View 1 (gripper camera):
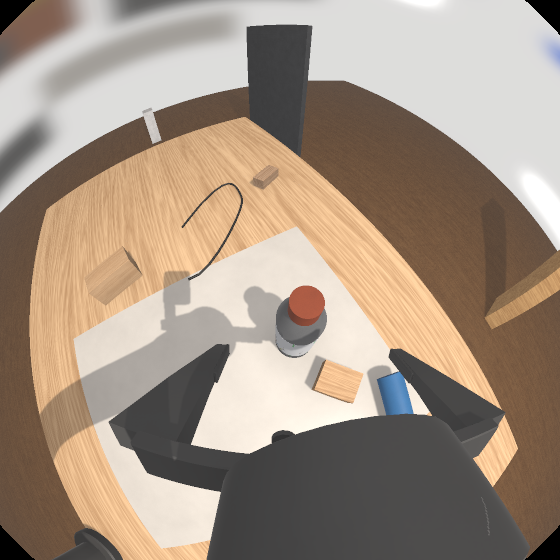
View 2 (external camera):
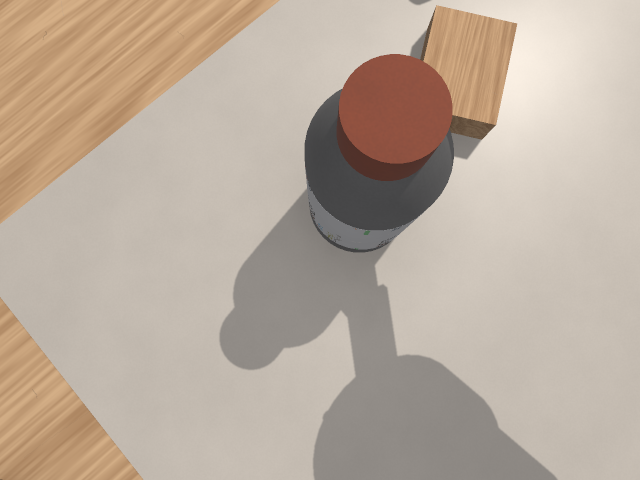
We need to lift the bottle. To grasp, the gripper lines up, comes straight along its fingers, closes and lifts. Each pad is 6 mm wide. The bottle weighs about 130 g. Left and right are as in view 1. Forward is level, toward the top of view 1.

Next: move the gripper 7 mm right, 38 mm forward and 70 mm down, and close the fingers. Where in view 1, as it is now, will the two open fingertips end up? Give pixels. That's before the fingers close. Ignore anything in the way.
(255, 322) and (355, 326)

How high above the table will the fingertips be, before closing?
95 mm

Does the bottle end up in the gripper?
No.

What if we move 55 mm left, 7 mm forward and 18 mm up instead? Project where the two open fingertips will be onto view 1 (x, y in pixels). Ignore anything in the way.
(126, 320) and (294, 337)

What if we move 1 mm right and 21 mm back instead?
(229, 388) and (394, 388)
